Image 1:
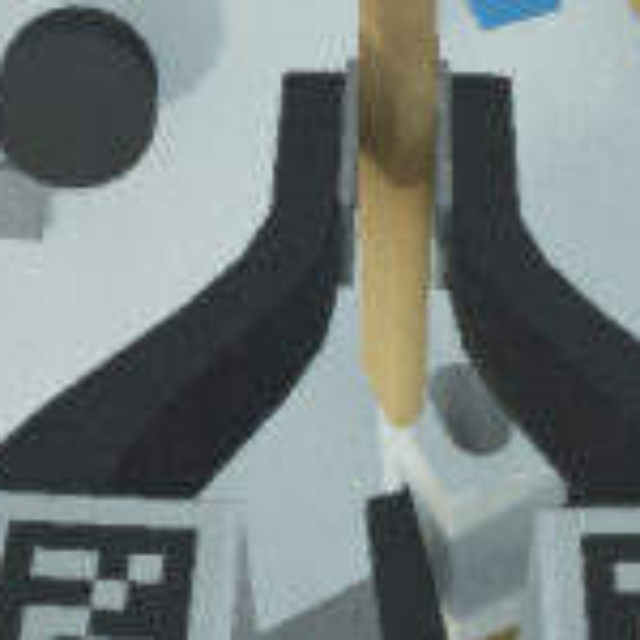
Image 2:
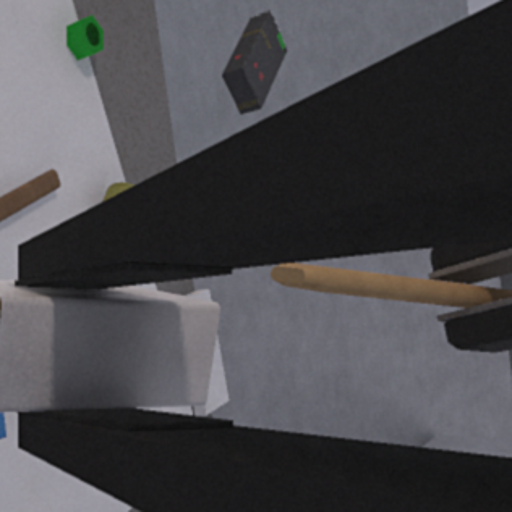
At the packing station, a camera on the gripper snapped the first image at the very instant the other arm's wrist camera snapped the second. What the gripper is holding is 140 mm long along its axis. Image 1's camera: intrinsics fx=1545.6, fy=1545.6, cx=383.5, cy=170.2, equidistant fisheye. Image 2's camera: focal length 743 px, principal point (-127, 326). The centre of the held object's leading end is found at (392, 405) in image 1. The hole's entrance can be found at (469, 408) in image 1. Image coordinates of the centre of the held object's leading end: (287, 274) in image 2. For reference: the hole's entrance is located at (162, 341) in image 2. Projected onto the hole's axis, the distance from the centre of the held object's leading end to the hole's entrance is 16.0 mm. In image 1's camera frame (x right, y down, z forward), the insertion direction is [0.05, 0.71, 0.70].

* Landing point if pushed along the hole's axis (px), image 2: (205, 271)
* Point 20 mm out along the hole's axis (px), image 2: (259, 341)
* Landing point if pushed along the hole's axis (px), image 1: (398, 488)
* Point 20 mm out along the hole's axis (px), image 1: (467, 299)
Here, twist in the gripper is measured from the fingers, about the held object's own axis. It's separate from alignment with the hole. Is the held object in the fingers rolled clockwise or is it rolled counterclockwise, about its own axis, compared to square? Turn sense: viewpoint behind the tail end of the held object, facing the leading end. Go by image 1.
Counterclockwise
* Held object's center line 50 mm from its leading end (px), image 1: (397, 40)
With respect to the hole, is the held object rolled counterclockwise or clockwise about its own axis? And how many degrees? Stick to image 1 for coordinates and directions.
0°
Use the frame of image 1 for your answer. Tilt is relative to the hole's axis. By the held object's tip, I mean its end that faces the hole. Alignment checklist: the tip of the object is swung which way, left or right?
left
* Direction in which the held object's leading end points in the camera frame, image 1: [-0.01, 0.71, 0.70]
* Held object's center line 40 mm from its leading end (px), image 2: (464, 295)
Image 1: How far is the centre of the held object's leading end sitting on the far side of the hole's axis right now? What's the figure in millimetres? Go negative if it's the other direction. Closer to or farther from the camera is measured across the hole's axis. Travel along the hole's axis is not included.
-10.9
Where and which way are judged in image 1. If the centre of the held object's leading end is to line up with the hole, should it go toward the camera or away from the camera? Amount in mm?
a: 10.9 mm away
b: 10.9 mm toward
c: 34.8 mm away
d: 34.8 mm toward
a
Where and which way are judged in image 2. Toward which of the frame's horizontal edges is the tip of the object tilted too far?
Toward the top edge
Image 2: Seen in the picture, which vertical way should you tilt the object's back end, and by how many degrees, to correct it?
Up, 3°
